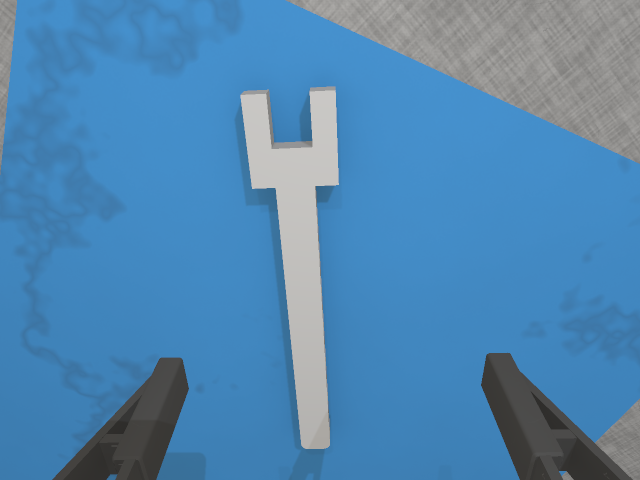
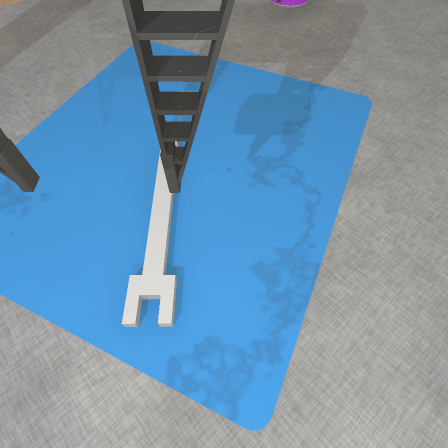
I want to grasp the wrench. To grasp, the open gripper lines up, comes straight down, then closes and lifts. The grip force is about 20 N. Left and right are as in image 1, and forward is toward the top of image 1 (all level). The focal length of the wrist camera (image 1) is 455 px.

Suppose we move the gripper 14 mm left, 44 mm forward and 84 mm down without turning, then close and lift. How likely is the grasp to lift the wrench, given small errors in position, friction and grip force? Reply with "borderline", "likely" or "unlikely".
borderline

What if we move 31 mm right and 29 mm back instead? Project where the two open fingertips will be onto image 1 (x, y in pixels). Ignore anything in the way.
(309, 451) and (577, 448)

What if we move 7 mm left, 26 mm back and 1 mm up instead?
(173, 444) and (443, 442)

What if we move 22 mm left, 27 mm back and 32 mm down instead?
(159, 365) and (377, 362)
